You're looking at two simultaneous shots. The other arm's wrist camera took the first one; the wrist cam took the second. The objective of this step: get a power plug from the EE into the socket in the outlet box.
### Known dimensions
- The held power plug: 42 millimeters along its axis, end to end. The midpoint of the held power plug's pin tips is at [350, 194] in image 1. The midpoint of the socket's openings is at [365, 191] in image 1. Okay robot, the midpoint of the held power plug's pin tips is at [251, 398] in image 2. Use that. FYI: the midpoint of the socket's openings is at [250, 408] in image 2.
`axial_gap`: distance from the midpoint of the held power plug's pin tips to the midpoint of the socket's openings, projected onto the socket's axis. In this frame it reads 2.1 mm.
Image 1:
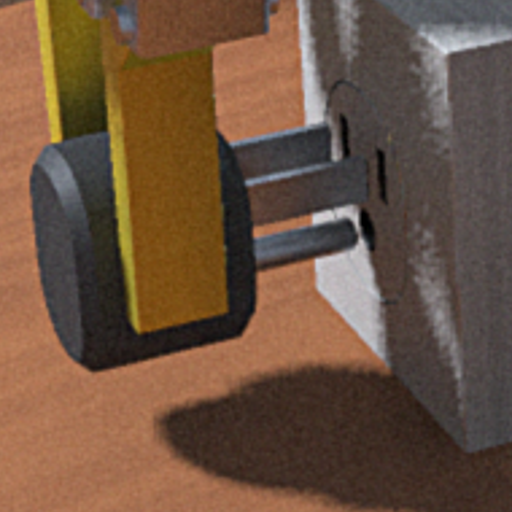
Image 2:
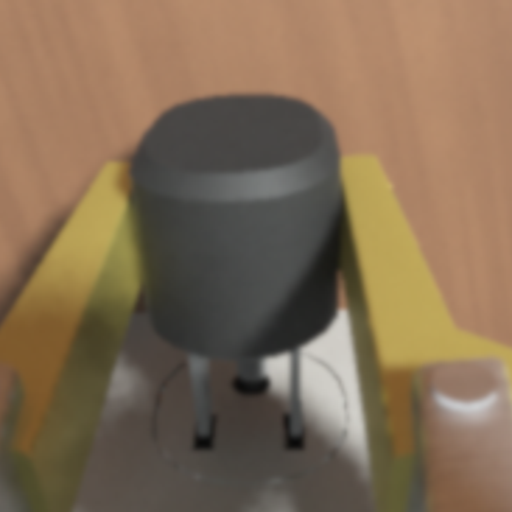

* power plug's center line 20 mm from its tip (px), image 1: [214, 225]
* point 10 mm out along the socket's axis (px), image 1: [297, 207]
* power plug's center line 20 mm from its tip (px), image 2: [244, 286]
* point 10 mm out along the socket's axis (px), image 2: [247, 357]
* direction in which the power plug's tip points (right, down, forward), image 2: [0.05, 0.95, 0.32]
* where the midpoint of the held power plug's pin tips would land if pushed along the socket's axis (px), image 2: [252, 408]
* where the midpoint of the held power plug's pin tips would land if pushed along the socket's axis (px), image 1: [364, 191]
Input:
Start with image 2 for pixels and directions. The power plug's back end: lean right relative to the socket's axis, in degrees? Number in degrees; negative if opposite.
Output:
0
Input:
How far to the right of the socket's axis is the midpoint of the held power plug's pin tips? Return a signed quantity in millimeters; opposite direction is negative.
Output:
0
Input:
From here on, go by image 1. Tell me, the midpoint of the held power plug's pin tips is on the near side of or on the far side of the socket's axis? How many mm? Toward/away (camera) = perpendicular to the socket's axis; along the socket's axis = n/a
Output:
0 mm
